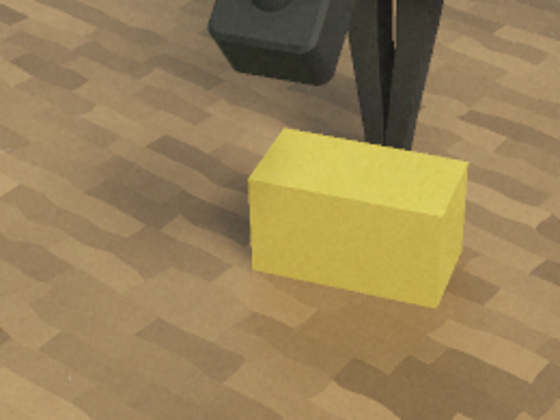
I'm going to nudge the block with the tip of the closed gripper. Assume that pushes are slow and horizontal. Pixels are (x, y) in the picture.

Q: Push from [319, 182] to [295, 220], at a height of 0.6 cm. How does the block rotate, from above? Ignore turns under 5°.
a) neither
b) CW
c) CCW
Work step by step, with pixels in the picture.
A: In the picture, it goes mostly down.
The center of mass is at [358, 216]. Projected to the push's height, it's at [358, 246].
The push's line passes left of the center of mass.
Pushing down, left of the center of mass, turns it counterclockwise.
Answer: c
